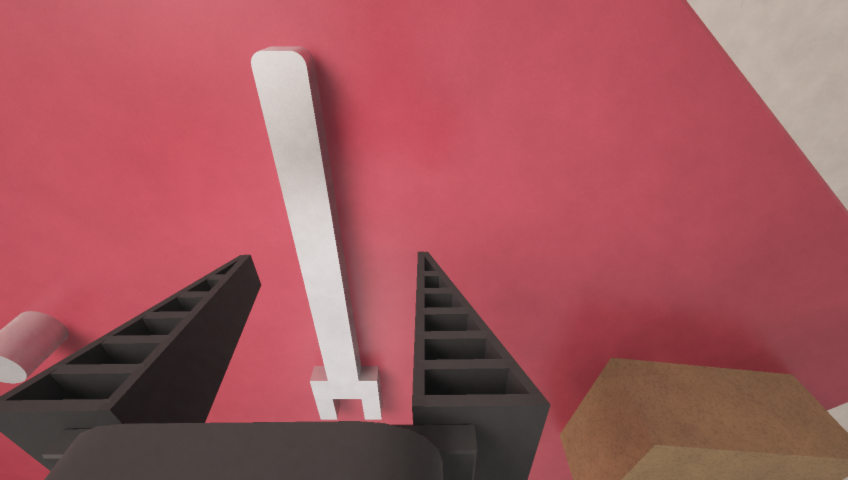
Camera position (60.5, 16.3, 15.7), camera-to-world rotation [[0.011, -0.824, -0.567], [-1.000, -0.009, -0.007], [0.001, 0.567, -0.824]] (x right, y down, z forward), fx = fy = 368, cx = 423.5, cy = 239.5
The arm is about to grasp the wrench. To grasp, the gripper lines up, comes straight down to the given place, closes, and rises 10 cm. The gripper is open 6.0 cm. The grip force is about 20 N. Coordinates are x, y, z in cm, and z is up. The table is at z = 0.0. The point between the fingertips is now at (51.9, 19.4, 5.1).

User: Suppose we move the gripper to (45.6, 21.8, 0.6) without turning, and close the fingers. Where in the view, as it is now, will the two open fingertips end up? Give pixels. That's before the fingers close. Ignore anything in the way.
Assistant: (271, 305) and (377, 304)

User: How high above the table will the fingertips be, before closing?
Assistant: 0.6 cm

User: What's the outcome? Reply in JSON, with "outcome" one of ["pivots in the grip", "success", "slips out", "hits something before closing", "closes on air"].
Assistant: {"outcome": "success"}

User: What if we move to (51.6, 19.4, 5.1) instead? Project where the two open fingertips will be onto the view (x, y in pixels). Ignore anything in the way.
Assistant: (257, 276) and (418, 273)

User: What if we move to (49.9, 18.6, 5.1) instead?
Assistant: (288, 309) and (438, 307)
